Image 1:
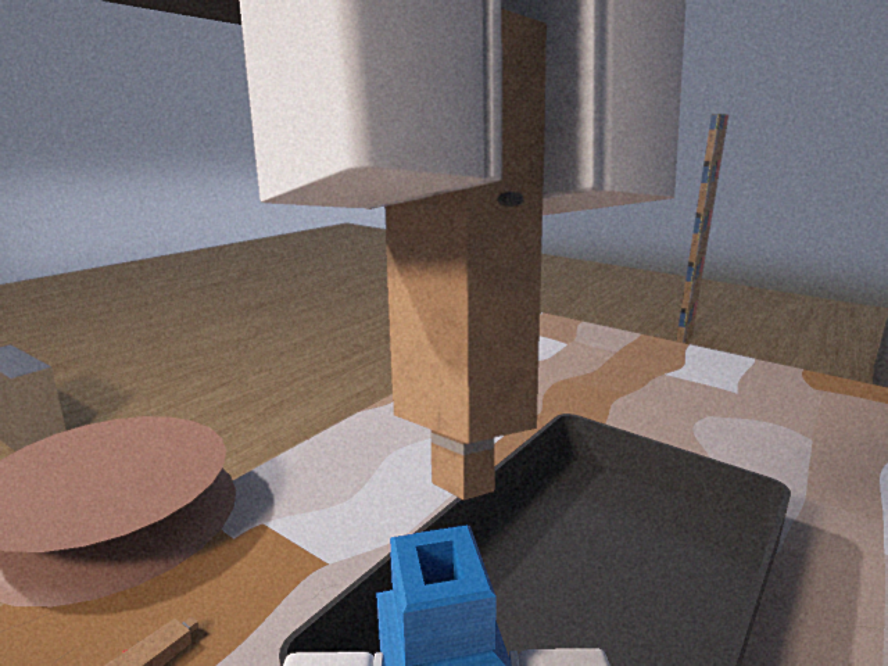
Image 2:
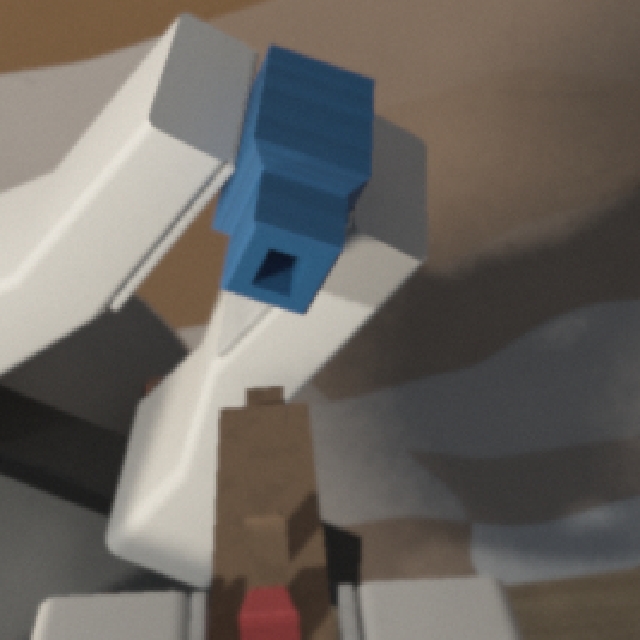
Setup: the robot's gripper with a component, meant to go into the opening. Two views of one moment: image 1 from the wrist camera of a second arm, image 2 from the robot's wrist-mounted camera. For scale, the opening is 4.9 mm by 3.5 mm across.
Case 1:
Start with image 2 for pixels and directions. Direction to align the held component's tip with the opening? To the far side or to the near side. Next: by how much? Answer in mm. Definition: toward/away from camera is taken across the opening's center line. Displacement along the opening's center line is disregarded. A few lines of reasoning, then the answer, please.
Image 2: leading end at [266, 407], opening at [279, 273]
Image 1: leading end at [462, 487], opening at [439, 561]
Let g be the gap along the axis, d the offset away from image 2's camera, and s the offset to the right in image 2
s ≈ 0.3 mm
In image 2 it looks 10.2 mm out along the axis: 0.75 g + 0.66 d = 10.2
In image 1 it looks 5.2 mm out along the axis: 0.75 g - 0.6 d + 0.28 s = 5.2
Solving: g = 10.0 mm, d = 4.0 mm
Answer: Near side, 4.0 mm

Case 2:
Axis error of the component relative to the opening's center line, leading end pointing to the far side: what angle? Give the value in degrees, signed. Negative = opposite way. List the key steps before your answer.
If it were straight, the component would be seen about 56° from end-on
It's seen about 42° from end-on
Its back end leans 56 - 42 = 14° to the near side, so its leading end points to the far side
Answer: 14

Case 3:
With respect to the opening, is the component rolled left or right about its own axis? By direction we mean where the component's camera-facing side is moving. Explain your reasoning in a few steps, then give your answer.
Across its leading end, its midline runs from [247, 409] to [285, 406]
Matched to the opening, that would run from [248, 403] to [284, 412]
So it's rolled about 23° left
Answer: Left

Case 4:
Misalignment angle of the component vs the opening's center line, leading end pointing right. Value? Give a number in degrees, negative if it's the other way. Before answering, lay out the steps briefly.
Leading end at [266, 407]
10 mm back along its center line: [270, 512]
If it were straight, that would be at [250, 533]
The difference has a component of 16.8 px right
At about 14.6 px/mm, that's 16.8 / 14.6 = 1.2 mm
Its back end leans asin(1.2 / 10) = 7° that way, so its leading end points left
Answer: -7
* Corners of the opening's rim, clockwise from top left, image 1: [415, 546], [453, 540], [465, 578], [424, 585]
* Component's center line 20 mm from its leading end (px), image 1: [459, 226]
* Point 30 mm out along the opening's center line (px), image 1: [432, 223]
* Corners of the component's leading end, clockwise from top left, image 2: [245, 387], [283, 384], [286, 427], [249, 430]
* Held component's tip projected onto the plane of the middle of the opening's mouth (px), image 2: [279, 304]
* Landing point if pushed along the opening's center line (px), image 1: [462, 590]

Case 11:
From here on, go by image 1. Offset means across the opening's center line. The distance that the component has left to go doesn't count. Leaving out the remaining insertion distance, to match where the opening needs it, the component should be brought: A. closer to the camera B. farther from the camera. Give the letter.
B

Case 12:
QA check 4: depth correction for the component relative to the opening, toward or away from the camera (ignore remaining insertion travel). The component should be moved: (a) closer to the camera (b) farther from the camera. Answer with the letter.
b
